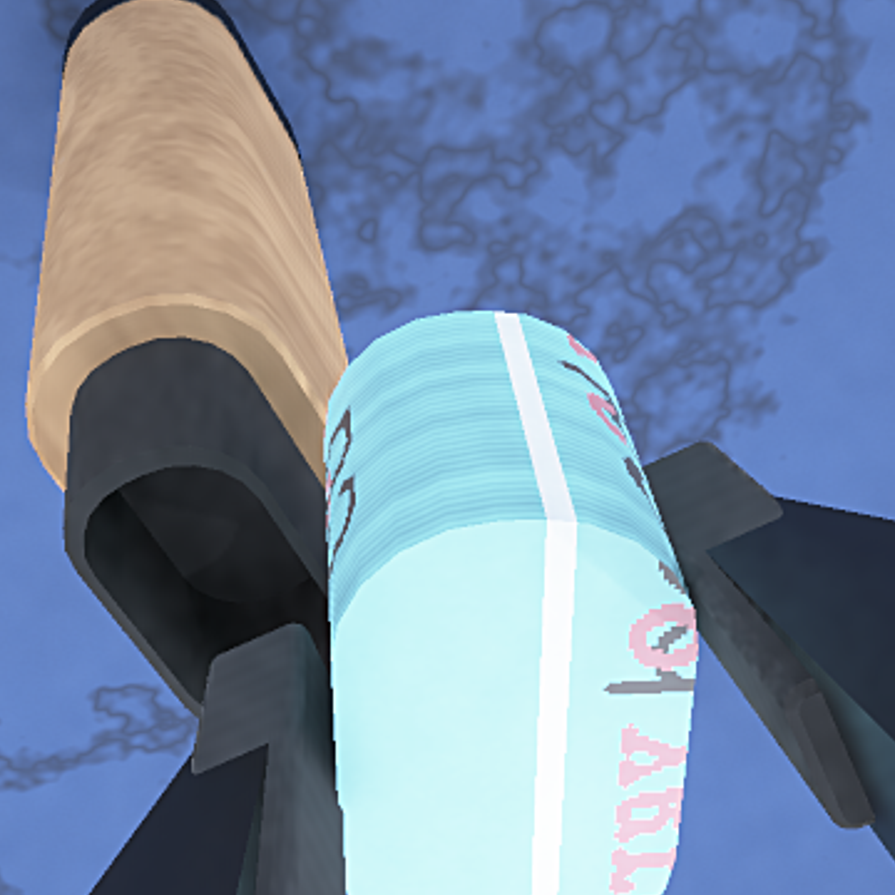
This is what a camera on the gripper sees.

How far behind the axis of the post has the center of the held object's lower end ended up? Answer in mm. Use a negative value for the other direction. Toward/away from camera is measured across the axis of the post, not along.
-5.7

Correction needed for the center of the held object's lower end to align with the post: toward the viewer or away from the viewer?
Away

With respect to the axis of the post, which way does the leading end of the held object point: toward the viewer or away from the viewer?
Away

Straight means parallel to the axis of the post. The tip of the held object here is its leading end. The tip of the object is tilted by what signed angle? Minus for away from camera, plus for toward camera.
-3°

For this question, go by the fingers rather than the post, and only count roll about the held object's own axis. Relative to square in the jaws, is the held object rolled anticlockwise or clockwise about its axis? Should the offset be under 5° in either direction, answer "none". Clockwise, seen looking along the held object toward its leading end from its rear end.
Clockwise

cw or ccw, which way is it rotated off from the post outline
cw

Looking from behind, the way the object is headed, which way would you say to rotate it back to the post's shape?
Counterclockwise.

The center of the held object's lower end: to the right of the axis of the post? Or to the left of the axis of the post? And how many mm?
Right, 19.1 mm

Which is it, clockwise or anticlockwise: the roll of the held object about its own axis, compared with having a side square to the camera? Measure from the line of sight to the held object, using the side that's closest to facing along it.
Clockwise

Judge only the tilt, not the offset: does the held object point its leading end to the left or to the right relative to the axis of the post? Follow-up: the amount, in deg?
Right, 5°

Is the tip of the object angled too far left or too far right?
Too far right
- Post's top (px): [222, 600]
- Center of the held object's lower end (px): [468, 522]
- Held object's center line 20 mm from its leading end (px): [503, 719]
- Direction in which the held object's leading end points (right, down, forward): [-0.03, -0.48, 0.88]
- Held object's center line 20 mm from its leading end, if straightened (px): [533, 727]
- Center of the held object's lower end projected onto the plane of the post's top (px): [460, 495]
